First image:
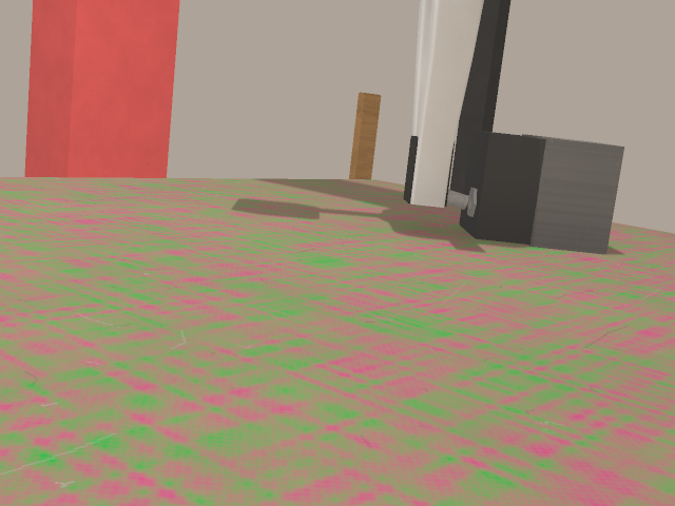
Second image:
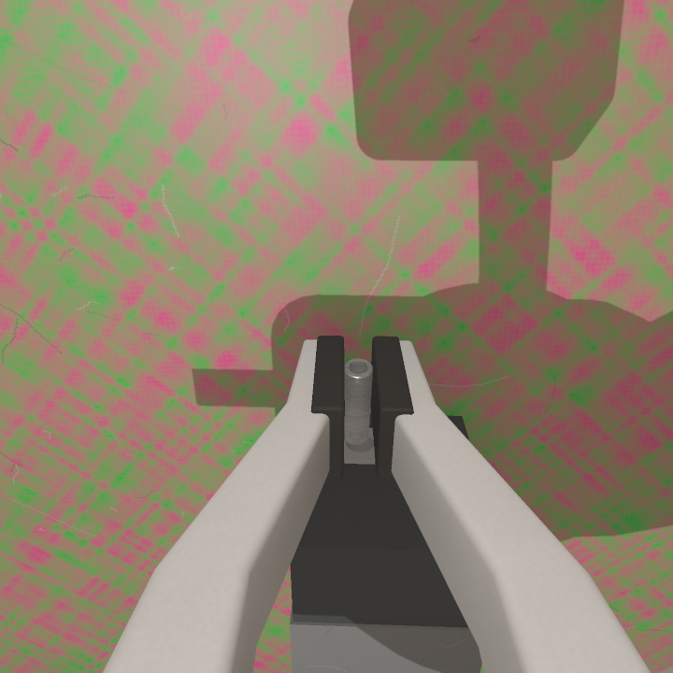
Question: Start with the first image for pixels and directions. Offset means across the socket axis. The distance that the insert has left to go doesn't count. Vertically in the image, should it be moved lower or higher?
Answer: Higher

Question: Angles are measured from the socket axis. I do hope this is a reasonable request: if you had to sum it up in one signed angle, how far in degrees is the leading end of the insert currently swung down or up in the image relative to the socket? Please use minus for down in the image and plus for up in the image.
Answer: -11°

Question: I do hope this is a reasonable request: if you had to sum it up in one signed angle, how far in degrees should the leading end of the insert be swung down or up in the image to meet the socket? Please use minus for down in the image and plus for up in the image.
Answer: +11°

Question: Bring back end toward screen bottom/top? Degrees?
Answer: Toward screen bottom, 11°

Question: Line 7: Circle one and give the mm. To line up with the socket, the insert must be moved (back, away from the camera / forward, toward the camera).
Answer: Back, away from the camera, 1 mm

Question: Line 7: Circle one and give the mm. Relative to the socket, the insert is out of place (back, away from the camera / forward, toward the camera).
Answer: Forward, toward the camera, 1 mm
